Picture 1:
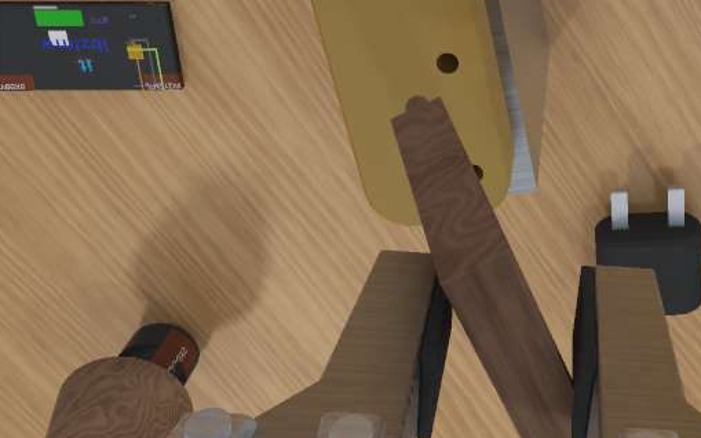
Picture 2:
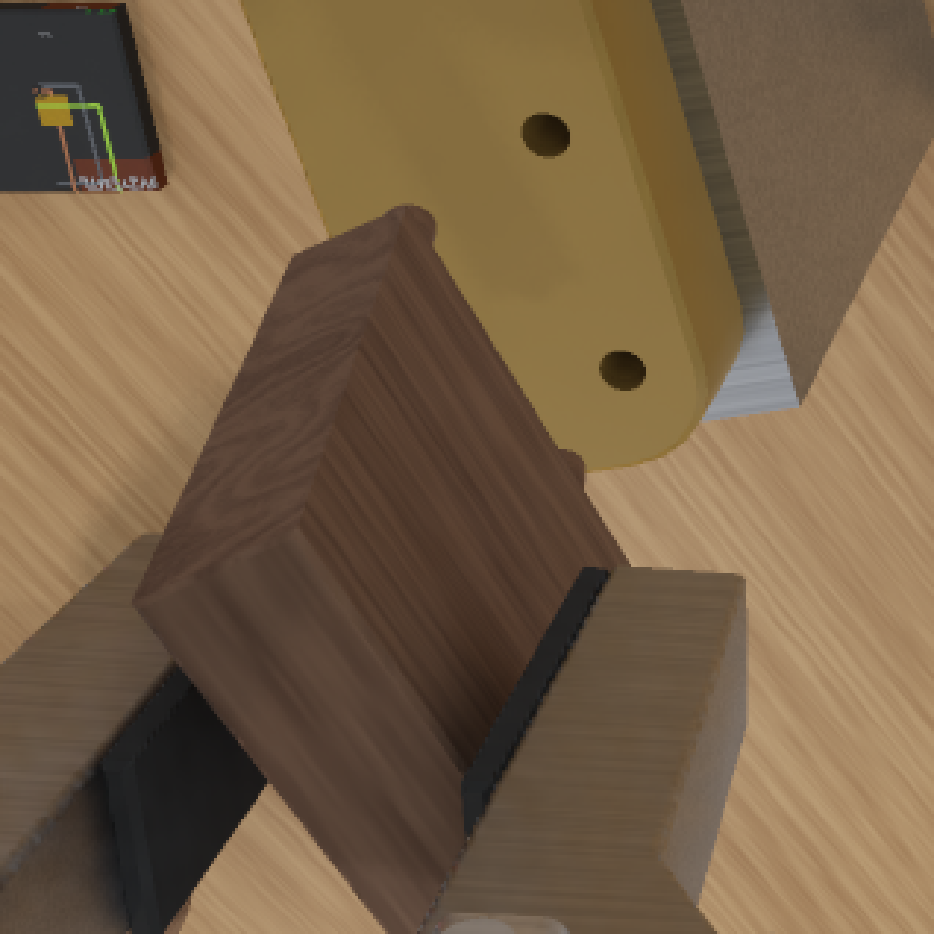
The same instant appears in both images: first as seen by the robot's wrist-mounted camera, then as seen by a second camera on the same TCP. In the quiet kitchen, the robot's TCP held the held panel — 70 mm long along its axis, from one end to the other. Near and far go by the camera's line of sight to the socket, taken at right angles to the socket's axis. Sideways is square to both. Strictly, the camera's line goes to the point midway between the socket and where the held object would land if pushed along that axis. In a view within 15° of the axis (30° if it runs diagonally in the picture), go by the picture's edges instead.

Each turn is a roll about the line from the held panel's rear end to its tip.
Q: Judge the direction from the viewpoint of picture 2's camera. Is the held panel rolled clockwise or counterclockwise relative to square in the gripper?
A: counterclockwise
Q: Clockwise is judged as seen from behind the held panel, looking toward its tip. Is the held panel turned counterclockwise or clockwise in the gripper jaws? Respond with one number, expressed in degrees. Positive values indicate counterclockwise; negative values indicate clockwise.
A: +26
